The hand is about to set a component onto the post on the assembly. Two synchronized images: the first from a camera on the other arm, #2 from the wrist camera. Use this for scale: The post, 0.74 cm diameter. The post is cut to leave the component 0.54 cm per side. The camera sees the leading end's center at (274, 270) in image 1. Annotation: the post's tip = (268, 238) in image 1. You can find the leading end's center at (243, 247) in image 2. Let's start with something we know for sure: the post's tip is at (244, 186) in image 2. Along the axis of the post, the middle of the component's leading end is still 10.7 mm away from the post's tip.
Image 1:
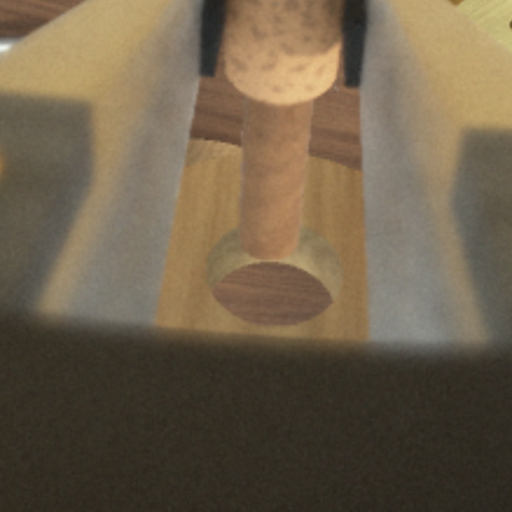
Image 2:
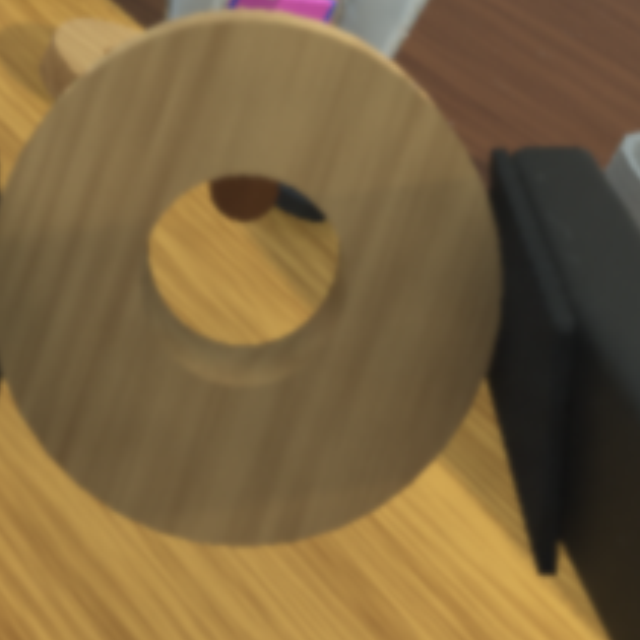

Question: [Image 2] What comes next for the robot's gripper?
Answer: It's lined up and straight, so push it straight on.
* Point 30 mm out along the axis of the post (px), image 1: (259, 363)
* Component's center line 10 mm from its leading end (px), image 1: (271, 311)
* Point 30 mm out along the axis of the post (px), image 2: (244, 272)
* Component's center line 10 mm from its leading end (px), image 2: (243, 279)
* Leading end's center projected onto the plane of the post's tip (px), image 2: (243, 218)
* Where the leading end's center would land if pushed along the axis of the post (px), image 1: (278, 219)
